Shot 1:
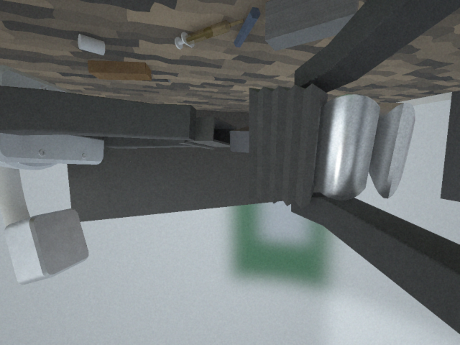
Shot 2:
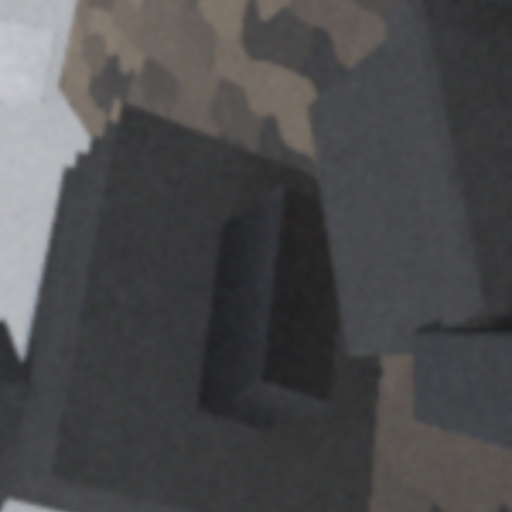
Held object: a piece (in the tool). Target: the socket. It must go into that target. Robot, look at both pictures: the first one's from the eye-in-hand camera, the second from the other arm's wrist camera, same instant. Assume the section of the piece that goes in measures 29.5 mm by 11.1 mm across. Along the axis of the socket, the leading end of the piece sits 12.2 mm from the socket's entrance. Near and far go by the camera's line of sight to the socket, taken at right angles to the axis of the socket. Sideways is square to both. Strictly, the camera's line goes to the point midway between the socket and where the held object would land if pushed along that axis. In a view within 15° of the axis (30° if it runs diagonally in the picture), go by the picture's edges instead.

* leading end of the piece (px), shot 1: (240, 137)
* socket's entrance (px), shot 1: (226, 133)
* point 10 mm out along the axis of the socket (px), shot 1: (240, 133)
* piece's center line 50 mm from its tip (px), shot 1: (333, 141)
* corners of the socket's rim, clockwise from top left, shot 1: (214, 119), (236, 128), (235, 145), (213, 139)
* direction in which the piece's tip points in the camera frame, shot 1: [-0.90, -0.11, 0.43]
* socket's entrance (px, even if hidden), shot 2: (374, 228)
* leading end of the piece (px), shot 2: (306, 292)
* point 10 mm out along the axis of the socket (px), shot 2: (330, 254)
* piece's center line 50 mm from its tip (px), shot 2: (145, 373)
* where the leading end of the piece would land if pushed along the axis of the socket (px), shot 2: (359, 263)
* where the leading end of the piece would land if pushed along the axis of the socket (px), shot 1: (222, 137)
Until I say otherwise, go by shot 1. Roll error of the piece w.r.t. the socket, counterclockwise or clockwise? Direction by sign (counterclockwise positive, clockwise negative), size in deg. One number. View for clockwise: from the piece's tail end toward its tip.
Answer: +17
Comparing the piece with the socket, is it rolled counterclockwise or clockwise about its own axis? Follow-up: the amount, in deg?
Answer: counterclockwise, 17°
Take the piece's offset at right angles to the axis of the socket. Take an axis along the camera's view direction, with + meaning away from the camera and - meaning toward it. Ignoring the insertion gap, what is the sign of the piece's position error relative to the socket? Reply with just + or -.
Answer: -
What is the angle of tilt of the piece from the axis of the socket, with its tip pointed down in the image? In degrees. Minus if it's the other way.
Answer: -3
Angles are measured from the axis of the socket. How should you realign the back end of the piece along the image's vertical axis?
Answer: Tilt it up
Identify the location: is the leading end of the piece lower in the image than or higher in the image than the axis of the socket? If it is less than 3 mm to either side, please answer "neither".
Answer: neither
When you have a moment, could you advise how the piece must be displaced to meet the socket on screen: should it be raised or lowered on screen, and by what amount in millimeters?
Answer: Raised, 2.3 mm
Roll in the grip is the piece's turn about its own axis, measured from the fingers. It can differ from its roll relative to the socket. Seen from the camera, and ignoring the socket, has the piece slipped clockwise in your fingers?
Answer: No
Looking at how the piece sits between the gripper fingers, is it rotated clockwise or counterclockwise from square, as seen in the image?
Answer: Counterclockwise
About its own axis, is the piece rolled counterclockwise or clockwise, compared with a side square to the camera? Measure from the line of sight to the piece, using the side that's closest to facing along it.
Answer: counterclockwise
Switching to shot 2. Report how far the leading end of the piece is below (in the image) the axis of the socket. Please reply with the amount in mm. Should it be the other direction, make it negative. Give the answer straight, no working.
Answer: +2.8
